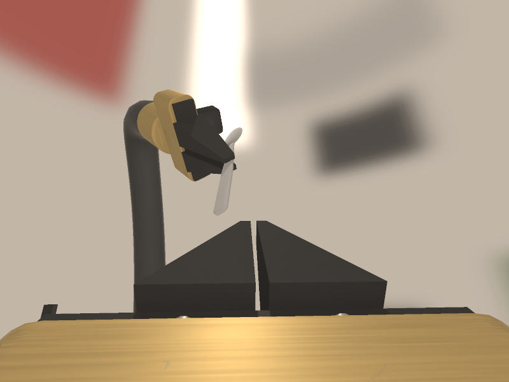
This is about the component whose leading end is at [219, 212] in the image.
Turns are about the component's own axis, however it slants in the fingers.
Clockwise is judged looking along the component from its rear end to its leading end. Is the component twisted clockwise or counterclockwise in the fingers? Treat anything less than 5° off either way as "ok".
clockwise
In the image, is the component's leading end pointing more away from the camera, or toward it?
toward
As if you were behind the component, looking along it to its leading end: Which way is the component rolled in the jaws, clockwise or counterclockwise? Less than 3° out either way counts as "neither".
clockwise
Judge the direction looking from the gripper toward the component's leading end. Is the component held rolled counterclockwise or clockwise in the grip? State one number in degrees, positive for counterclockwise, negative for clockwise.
-31
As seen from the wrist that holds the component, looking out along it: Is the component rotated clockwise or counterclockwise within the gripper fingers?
clockwise
